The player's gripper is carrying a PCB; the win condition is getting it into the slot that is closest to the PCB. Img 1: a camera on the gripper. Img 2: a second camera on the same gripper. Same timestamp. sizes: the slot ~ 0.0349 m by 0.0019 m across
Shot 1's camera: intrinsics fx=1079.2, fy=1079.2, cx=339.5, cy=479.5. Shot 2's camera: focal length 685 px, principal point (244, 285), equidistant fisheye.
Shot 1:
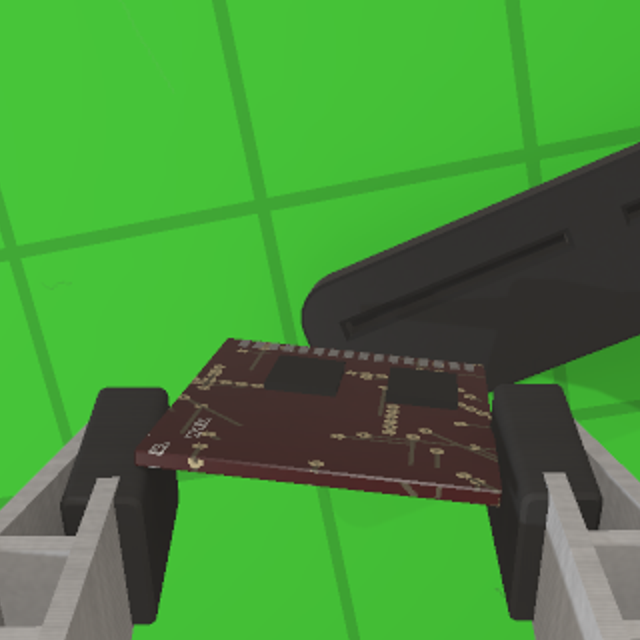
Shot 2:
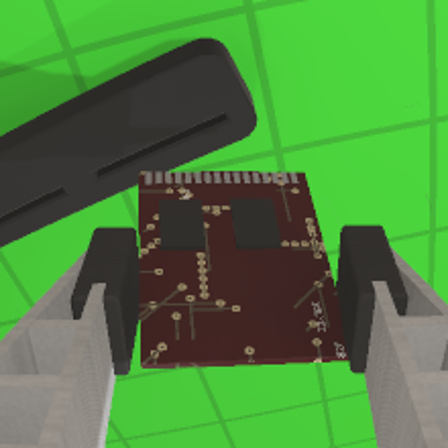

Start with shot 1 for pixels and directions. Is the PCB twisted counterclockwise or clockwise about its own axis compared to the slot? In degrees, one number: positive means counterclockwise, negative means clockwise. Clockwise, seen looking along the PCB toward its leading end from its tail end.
-28.6
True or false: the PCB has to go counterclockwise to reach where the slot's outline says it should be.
True.
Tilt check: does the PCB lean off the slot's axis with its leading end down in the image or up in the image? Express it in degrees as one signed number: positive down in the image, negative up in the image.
0.6
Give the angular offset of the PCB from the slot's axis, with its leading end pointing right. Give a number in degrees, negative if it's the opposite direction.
-0.3
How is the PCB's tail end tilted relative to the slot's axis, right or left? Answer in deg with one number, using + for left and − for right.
-0.3
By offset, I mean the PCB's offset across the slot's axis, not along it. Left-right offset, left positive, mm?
13.3 mm
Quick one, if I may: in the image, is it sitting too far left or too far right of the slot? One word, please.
left
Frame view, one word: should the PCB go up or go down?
up
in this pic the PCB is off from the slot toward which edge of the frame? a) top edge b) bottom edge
b
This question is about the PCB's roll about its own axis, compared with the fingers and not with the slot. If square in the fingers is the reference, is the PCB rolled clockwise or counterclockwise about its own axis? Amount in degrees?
Clockwise, 5.4 deg
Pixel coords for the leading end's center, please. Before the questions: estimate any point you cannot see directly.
(354, 356)
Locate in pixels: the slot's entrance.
(454, 286)
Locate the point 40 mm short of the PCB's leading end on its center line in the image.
(324, 452)
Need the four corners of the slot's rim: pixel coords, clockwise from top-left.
(344, 324), (565, 233), (569, 246), (349, 336)
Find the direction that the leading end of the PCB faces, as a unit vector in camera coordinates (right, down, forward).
[0.09, -0.35, 0.93]
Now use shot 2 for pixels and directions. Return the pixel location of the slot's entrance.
(158, 147)
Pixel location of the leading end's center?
(222, 173)
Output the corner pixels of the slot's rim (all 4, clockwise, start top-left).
(93, 173), (224, 114), (228, 120), (97, 179)
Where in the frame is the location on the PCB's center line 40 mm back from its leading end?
(243, 325)
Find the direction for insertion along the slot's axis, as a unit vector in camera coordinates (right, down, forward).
[-0.12, -0.74, 0.66]
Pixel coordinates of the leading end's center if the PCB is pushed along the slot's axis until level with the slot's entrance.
(214, 121)
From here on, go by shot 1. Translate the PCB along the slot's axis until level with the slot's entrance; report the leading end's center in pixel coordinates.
(365, 325)
